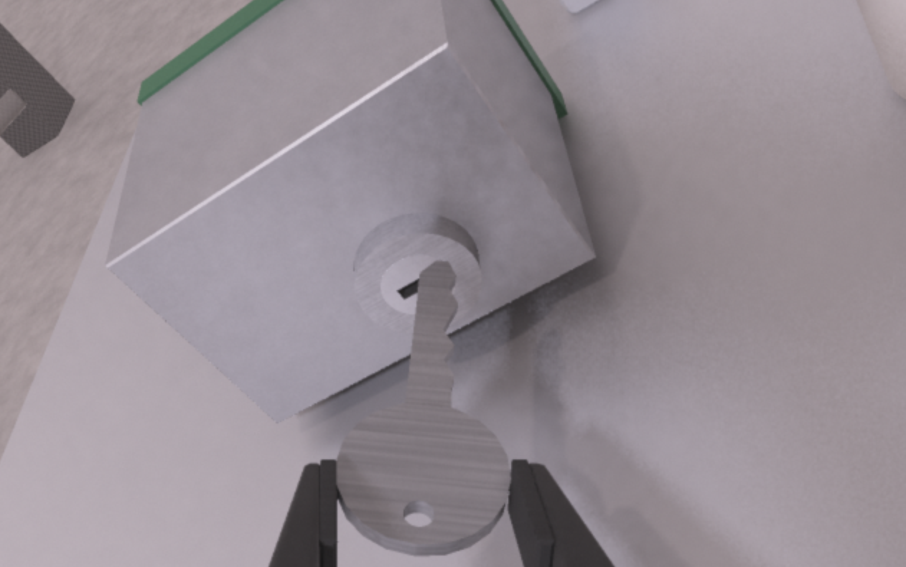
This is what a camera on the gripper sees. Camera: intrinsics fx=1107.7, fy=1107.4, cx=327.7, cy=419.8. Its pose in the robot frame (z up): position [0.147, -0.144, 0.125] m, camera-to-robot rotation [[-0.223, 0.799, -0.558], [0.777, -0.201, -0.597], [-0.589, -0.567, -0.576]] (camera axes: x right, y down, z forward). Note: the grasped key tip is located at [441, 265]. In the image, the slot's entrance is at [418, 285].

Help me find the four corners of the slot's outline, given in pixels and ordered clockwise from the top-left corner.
[396, 290], [432, 270], [440, 280], [404, 299]

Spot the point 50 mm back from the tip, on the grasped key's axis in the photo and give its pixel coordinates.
[416, 536]

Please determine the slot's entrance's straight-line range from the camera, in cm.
18.6 cm

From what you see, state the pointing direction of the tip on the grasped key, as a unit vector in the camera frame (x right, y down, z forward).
[0.13, -0.78, 0.62]

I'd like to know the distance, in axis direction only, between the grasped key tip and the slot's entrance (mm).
7.2 mm

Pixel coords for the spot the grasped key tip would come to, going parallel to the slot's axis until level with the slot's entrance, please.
[438, 237]

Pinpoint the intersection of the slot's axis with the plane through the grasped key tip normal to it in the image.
[420, 313]

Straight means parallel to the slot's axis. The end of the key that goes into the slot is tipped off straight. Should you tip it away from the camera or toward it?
away

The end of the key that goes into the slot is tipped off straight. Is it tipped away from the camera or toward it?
toward

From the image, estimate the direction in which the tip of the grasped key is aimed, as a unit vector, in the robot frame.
[-0.99, -0.11, 0.01]

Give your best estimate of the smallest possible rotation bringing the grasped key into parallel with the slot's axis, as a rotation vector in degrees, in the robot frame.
[0, 0, 9]

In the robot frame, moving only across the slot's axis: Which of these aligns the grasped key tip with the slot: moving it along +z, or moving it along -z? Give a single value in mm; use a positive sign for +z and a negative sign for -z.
-6.2

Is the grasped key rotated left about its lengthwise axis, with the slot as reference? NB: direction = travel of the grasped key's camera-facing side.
no

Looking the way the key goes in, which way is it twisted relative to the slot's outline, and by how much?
Clockwise, 36°

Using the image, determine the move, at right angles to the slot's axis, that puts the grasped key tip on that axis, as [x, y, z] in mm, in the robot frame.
[2.2, -7.6, -6.2]

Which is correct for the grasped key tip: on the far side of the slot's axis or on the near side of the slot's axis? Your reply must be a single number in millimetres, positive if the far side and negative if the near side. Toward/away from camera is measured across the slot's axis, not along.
-9.2

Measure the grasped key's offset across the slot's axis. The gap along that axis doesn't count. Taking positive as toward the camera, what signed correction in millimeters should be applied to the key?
-9.2 mm

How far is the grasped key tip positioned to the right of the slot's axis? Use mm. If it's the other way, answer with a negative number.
4.1
